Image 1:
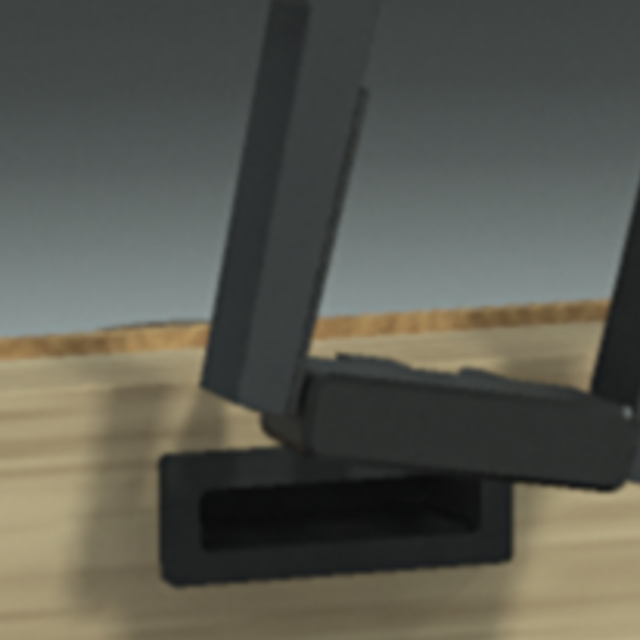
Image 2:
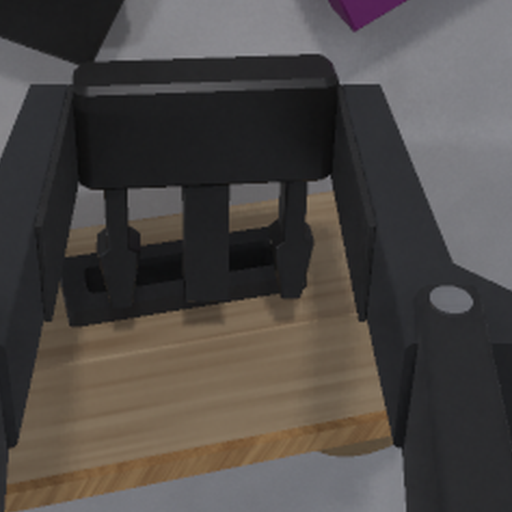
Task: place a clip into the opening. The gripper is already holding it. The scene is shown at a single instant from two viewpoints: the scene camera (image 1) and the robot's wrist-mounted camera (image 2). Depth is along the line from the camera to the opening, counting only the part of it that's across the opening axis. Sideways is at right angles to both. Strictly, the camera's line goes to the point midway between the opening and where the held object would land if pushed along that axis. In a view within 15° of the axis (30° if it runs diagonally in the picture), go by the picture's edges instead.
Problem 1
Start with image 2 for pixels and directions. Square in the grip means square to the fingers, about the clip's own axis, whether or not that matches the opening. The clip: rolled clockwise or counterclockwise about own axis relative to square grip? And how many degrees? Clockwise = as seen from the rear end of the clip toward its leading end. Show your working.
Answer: Across its leading end, its midline runs from (110, 294) to (298, 285)
Square in the fingers, that would run from (110, 289) to (299, 289)
So it's rolled about 4° counterclockwise
So: 4 degrees counterclockwise
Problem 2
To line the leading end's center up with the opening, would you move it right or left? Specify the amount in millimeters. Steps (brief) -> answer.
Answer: Leading end at (205, 289), opening at (181, 265)
Gap along the axis ≈ 7.7 mm
Pushed straight in, it lands at (205, 323)
Its miss has a component of 23.0 px right
Scale that way ≈ 5.46 px/mm
Offset = 23.0 / 5.46 = 4.2 mm
So: 4.2 mm left
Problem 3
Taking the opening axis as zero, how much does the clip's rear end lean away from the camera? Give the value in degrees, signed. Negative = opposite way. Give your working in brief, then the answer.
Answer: If it were straight, the clip would be seen about 51° from end-on
It's seen about 51° from end-on
Its rear end leans 51 - 51 = 0°
So: 0
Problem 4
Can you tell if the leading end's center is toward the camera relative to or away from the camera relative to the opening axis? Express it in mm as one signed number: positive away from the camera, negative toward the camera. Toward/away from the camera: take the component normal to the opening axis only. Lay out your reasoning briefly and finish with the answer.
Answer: Image 2: leading end at (205, 289), opening at (181, 265)
Image 1: leading end at (357, 383), opening at (341, 511)
Let g be the gap along the axis, d the offset away from image 2's camera, and s the offset to the right in image 2
s ≈ 4.2 mm
In image 2 it looks -4.1 mm out along the axis: 0.79 g + 0.61 d - 0.01 s = -4.1
In image 1 it looks -14.6 mm across the axis (down is positive): 0.96 d + 0.29 s = -14.6
Solving: g = 7.6 mm, d = -16.5 mm
So: -16.5
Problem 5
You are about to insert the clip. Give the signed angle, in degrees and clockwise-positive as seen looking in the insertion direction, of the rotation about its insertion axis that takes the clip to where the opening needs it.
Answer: -10°
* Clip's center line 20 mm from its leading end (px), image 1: (410, 406)
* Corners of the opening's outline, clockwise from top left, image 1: (199, 489), (481, 469), (481, 532), (200, 553)
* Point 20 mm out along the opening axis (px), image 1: (392, 538)
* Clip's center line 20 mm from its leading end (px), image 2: (205, 193)
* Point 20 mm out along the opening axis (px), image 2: (180, 177)
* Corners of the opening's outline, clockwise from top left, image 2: (82, 268), (268, 239), (280, 263), (88, 294)
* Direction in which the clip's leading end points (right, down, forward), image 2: [0.00, 0.86, 0.50]
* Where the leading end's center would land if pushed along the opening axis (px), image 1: (338, 375)
